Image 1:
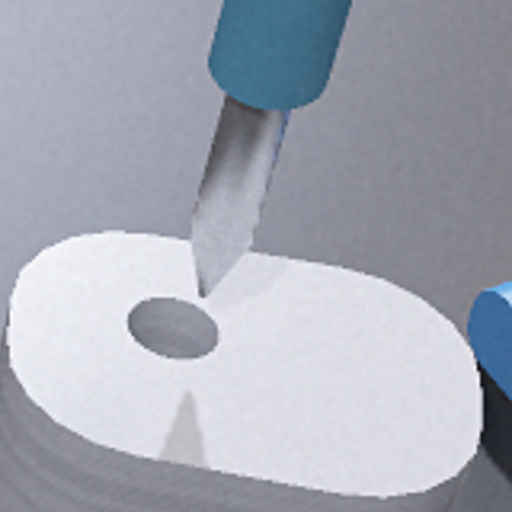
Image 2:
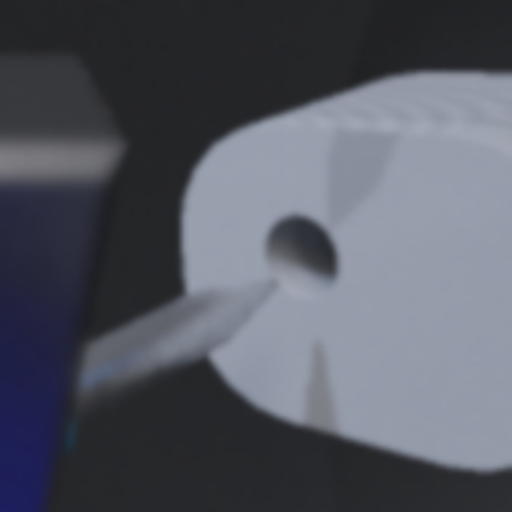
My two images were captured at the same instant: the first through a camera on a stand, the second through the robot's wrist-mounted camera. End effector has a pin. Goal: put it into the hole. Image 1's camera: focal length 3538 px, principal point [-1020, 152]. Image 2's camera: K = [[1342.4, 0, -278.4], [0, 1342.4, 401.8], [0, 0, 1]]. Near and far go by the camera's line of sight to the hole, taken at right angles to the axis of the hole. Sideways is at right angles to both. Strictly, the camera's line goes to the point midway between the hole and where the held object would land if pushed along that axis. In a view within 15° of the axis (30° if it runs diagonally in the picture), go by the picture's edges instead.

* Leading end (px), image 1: [203, 295]
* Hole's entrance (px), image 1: [173, 328]
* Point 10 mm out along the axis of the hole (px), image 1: [196, 249]
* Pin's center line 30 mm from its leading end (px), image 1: [270, 59]
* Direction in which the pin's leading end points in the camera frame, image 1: [0.06, 0.69, 0.72]
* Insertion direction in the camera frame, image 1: [0.01, 0.75, 0.66]
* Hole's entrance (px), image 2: [301, 257]
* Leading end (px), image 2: [275, 283]
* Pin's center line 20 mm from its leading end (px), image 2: [112, 368]
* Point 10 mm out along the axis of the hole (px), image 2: [225, 288]
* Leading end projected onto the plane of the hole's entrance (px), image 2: [315, 267]
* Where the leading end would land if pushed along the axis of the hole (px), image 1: [190, 336]
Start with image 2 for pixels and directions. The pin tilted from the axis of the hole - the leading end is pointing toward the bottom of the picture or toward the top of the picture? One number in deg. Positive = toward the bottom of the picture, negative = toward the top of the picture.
-4
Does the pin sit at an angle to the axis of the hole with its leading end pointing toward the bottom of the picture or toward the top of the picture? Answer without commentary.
Up
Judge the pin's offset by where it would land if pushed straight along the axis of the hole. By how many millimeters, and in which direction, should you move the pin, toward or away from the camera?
1.1 mm away from the camera
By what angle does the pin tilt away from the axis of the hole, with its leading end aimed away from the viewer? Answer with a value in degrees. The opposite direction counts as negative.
-3
